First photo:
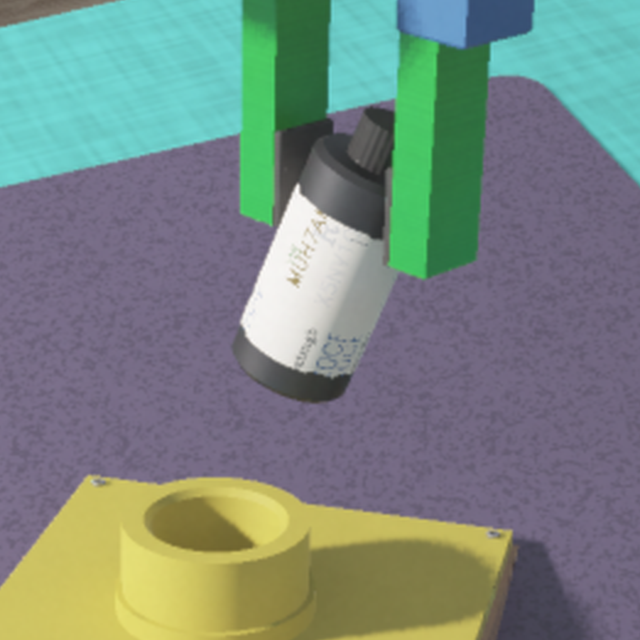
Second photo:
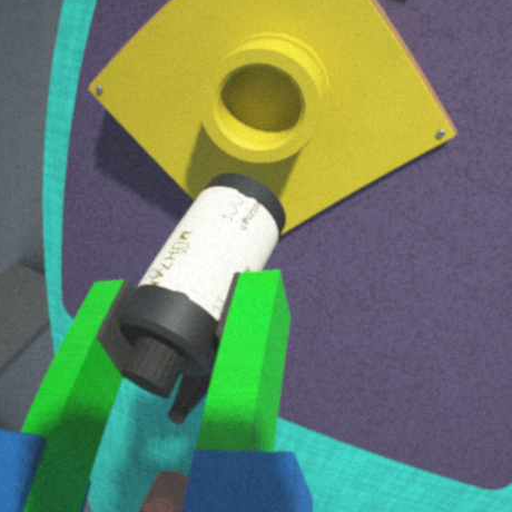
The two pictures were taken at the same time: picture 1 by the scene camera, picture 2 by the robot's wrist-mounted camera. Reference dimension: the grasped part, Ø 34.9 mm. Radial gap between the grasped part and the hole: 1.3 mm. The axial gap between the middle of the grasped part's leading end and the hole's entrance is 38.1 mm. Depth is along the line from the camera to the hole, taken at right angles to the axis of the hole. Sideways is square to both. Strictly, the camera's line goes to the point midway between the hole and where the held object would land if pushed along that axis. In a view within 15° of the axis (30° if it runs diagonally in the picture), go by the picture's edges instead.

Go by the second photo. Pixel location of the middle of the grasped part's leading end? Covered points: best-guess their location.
(247, 204)
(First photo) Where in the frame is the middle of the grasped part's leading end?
(286, 372)
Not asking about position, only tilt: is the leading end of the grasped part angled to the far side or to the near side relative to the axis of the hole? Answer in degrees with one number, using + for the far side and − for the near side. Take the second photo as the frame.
-18.7
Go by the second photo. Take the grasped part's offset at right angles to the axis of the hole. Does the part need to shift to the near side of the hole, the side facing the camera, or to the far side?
near
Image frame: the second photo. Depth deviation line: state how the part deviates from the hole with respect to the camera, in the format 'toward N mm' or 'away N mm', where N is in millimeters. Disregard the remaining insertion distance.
away 23 mm
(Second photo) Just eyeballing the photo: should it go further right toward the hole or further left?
It should go further left.
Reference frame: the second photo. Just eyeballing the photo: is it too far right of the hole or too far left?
It's too far right.
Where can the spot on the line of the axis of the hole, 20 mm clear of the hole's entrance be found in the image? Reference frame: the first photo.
(216, 455)
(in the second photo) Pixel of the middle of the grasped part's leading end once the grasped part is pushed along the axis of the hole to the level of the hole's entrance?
(264, 161)
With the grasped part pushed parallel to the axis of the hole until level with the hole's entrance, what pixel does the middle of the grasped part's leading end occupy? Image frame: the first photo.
(284, 492)
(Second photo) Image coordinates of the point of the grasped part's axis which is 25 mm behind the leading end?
(218, 251)
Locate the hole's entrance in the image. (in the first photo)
(216, 518)
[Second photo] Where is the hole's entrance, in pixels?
(258, 108)
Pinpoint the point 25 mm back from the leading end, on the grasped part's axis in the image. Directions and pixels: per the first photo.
(318, 297)
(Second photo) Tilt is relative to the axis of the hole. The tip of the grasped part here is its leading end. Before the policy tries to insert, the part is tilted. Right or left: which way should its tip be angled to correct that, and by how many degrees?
Left, 8.2 degrees
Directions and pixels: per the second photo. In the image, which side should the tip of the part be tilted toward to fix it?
Left
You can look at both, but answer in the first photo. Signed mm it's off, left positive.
-20 mm
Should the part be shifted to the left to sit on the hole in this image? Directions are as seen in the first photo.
Yes
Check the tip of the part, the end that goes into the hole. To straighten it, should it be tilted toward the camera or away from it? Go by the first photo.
Toward the camera
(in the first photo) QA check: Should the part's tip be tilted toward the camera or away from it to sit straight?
The tip should be tilted 4.6° toward the camera.
